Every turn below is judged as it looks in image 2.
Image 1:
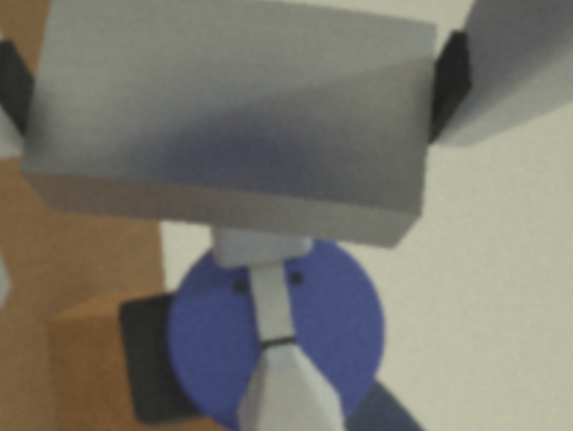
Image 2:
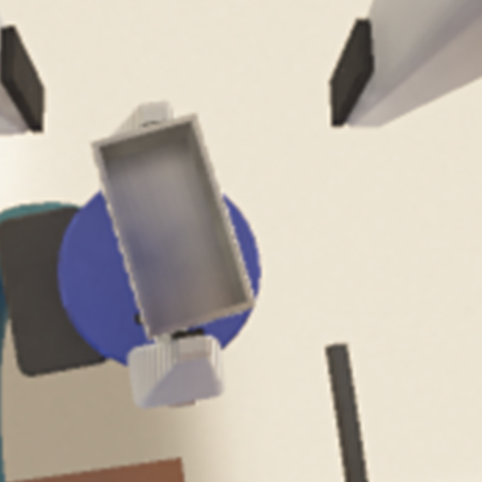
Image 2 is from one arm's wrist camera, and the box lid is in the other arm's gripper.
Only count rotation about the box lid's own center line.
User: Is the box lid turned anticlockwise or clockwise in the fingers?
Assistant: anticlockwise
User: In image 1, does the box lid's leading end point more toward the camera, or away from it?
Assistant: away
